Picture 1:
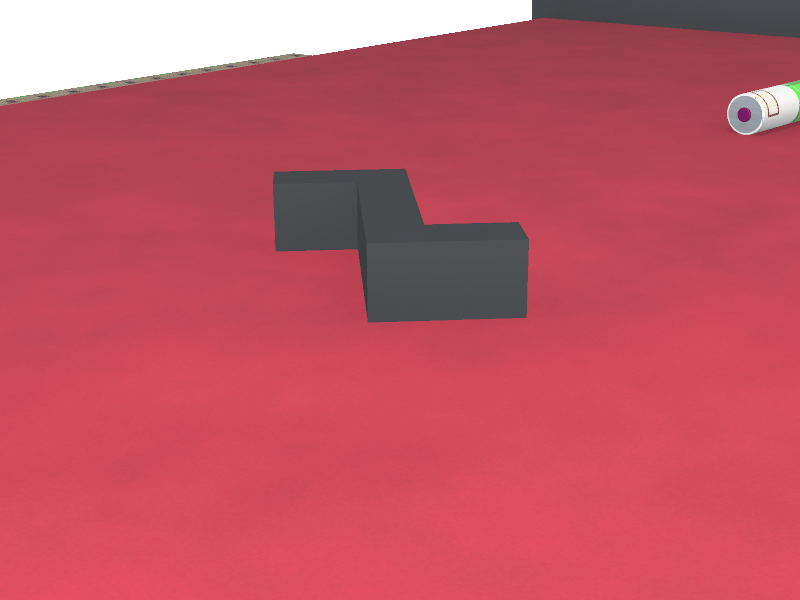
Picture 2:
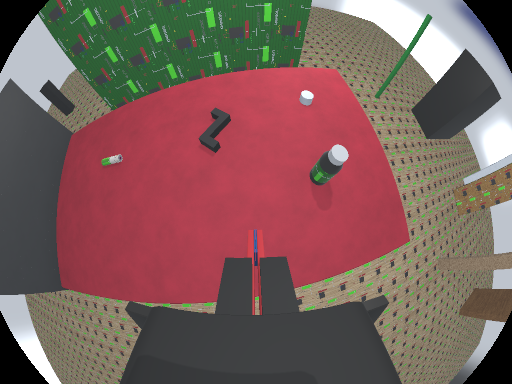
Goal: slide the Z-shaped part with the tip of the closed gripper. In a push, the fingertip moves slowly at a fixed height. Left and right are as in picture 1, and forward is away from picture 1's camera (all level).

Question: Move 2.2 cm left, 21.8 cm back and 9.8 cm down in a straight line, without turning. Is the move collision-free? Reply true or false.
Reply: false
